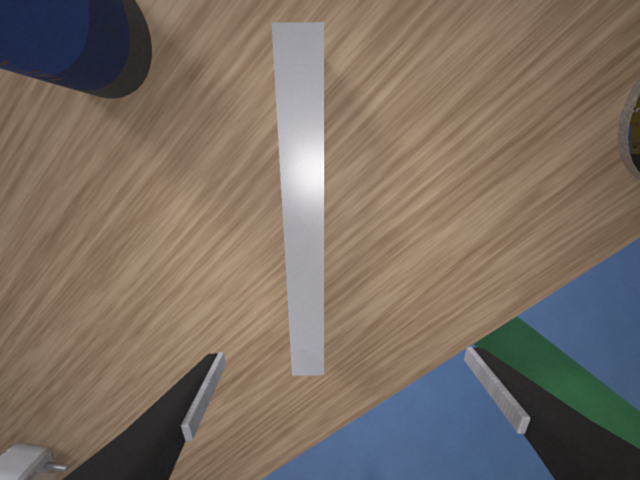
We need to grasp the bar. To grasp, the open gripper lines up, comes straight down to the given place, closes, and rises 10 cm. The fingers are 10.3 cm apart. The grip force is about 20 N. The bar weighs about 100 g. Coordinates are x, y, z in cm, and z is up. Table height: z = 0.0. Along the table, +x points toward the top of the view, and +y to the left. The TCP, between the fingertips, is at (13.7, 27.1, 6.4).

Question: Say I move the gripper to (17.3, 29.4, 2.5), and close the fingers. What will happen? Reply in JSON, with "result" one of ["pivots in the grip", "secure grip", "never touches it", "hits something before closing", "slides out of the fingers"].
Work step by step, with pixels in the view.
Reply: Open fingertips: (201, 247) and (392, 243)
Their height above the table: 2.5 cm
Way in: clear.
The fingers overlap it by 0.7 cm from their tips.
Width at the pads: 1.9 cm
Once gripped, the pads press on it head-on.
Weight: about 100 g
Center of mass: (305, 232), 0.5 cm horizontally from the middle of where it's gripped
The pads can hold that.
Answer: {"result": "secure grip"}

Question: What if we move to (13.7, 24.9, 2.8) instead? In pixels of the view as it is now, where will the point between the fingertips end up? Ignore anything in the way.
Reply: (376, 305)
